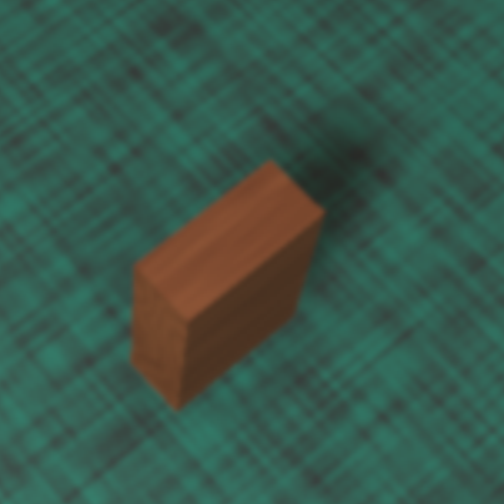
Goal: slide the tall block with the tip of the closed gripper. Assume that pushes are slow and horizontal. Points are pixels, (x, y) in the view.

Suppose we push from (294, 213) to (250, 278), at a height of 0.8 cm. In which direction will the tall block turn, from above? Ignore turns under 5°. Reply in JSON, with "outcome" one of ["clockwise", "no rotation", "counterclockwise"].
{"outcome": "no rotation"}
